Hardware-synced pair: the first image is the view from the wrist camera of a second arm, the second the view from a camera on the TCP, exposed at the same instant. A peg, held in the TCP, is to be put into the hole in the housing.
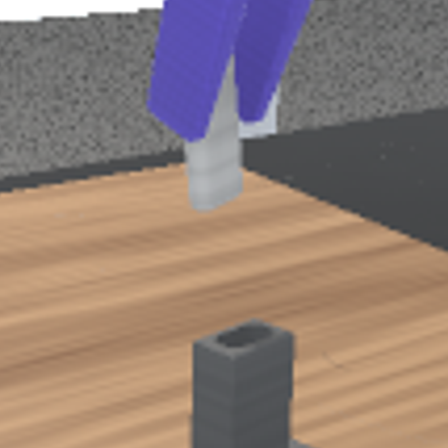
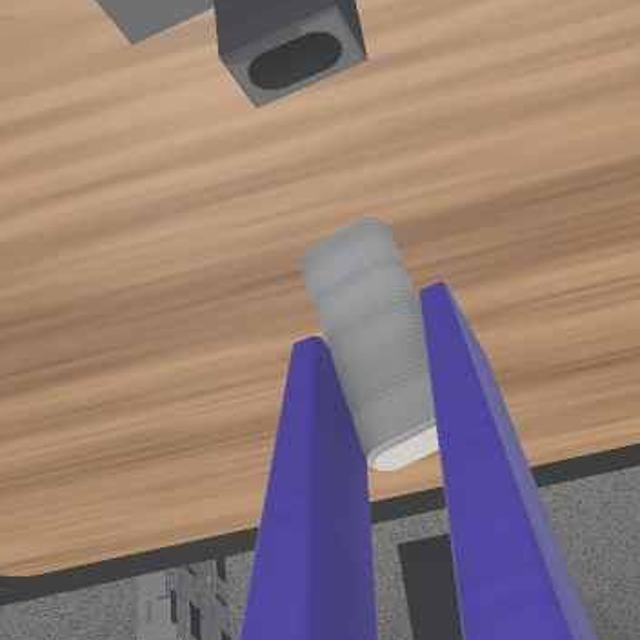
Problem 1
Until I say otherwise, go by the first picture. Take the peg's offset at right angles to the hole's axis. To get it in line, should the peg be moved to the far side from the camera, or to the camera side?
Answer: To the camera side, 5.5 mm.
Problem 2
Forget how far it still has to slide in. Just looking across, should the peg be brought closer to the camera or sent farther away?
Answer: closer
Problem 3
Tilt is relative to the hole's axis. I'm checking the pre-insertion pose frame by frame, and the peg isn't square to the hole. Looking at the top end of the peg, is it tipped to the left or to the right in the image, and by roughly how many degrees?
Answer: To the left, about 6°
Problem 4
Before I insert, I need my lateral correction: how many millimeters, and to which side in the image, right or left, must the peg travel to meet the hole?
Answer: 5.3 mm, right
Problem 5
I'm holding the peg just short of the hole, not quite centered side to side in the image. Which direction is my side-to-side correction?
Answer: Rightward.
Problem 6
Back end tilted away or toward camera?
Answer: toward
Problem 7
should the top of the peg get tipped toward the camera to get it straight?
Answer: no
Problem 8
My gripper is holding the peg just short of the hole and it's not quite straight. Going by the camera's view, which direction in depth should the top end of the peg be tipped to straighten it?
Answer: Away from the camera
